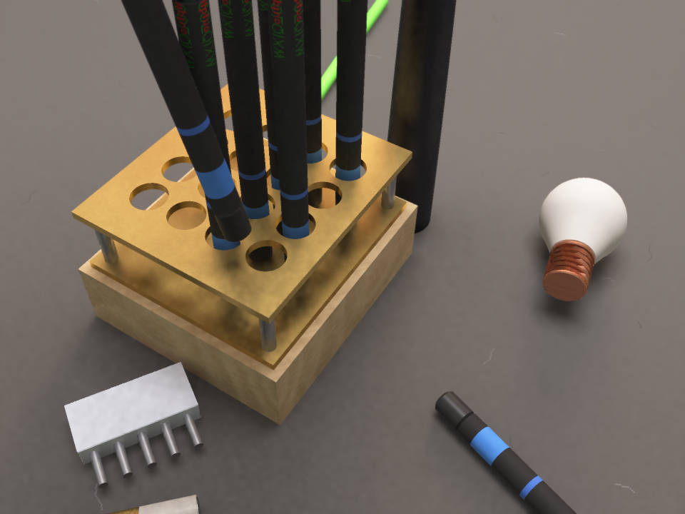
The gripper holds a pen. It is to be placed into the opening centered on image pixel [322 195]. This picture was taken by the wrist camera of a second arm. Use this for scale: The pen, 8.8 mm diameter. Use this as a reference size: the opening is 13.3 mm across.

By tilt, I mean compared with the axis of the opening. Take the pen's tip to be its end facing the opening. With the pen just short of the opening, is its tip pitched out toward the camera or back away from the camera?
Out toward the camera
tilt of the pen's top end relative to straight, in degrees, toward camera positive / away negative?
-4°
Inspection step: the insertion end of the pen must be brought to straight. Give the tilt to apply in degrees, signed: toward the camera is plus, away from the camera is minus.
-4°
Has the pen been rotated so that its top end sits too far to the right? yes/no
no
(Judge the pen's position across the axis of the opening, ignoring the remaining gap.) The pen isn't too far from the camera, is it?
No, it isn't.
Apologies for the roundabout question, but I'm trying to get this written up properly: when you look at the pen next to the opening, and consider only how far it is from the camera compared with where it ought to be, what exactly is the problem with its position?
It's too close to the camera
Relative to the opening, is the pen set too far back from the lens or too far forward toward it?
Too far forward toward the lens, 27.2 mm.
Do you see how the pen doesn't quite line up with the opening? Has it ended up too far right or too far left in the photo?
It's ended up too far left.
